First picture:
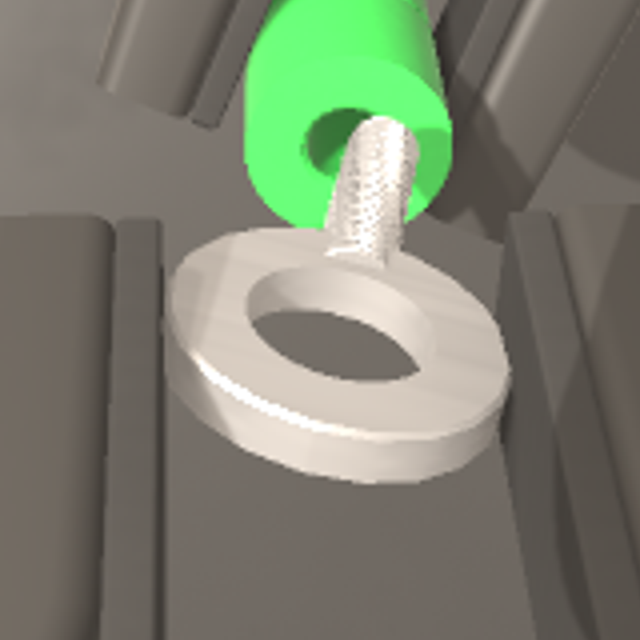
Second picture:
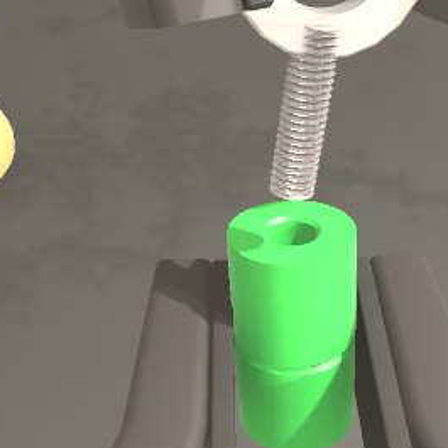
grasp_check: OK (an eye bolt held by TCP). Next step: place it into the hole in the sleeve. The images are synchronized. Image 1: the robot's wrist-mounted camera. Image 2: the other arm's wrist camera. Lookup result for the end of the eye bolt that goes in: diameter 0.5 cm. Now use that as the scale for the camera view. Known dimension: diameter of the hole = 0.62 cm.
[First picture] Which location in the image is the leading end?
(383, 148)
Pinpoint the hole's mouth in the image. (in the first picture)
(349, 148)
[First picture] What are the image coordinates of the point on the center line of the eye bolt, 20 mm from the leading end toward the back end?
(346, 298)
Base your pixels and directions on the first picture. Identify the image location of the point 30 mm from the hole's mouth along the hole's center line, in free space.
(371, 399)
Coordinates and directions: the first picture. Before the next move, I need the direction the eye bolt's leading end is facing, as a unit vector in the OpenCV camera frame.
[0.17, -0.38, 0.91]
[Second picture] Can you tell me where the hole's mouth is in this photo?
(291, 230)
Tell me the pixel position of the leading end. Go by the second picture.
(291, 191)
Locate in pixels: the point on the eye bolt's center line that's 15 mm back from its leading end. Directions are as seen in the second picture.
(313, 55)
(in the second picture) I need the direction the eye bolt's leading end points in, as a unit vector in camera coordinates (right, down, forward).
[-0.13, 0.91, 0.39]
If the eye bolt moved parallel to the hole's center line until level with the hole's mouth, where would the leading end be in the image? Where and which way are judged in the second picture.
(292, 251)
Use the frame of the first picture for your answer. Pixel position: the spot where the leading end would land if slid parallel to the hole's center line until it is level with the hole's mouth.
(377, 97)
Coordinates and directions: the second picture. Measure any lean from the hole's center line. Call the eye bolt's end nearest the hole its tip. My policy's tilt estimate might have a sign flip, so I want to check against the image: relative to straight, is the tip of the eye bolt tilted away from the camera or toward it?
The tip is tilted toward the camera.
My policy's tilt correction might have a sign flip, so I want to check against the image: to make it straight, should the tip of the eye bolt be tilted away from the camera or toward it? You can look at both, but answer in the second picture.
The tip should be tilted away from the camera.
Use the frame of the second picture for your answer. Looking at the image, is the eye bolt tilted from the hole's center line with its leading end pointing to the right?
No
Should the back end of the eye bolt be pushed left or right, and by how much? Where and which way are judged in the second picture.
Left, 10°
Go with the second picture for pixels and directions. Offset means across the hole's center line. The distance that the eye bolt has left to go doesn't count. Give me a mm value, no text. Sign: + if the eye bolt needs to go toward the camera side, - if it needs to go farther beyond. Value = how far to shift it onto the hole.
-5
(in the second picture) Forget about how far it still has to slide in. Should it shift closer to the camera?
No
